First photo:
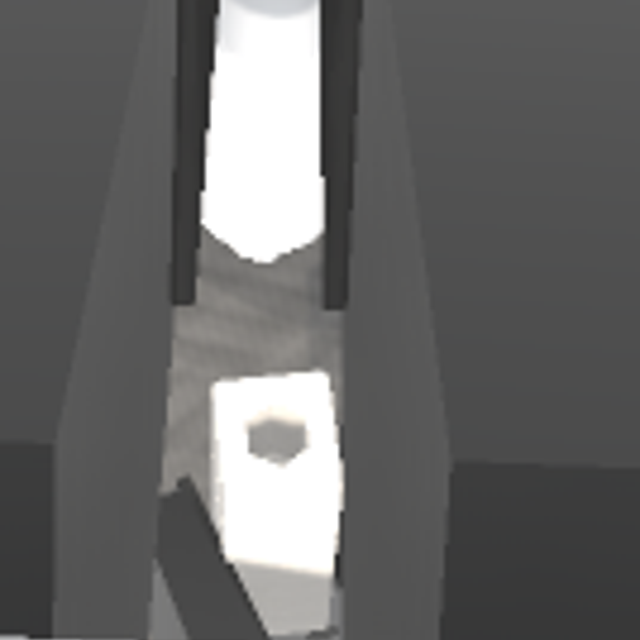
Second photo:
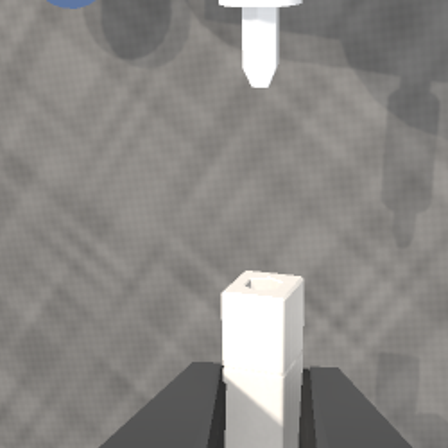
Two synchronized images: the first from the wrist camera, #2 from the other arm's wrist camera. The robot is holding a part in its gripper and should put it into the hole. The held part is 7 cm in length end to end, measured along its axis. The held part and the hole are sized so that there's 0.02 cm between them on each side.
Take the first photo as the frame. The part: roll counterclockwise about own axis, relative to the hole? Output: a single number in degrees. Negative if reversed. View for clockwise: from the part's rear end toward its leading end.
10

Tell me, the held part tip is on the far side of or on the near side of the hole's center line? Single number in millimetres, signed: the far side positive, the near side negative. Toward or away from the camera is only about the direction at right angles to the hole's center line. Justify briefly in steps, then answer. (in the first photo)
The first photo: leading end at (260, 246), hole at (277, 432)
The second photo: leading end at (260, 86), hole at (263, 283)
Let g be the gap along the axis, d the offset away from the first photo's camera, and s the offset to the right in the first photo
s ≈ -2.0 mm
In the first photo it looks 13.2 mm out along the axis: 0.39 g + 0.92 d + 0.01 s = 13.2
In the second photo it looks 26.4 mm out along the axis: 0.94 g + 0.3 d - 0.16 s = 26.4
Solving: g = 26.8 mm, d = 3.0 mm
So: 3.0
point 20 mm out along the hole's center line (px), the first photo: (283, 325)
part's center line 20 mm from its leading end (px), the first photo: (265, 111)
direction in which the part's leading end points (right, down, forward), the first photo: [-0.01, 0.57, 0.82]
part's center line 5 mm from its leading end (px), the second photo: (260, 47)
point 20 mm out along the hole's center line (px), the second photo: (263, 143)
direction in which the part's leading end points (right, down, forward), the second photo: [0.01, 0.88, 0.47]
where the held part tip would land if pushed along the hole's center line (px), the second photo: (261, 275)
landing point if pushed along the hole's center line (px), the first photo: (254, 396)
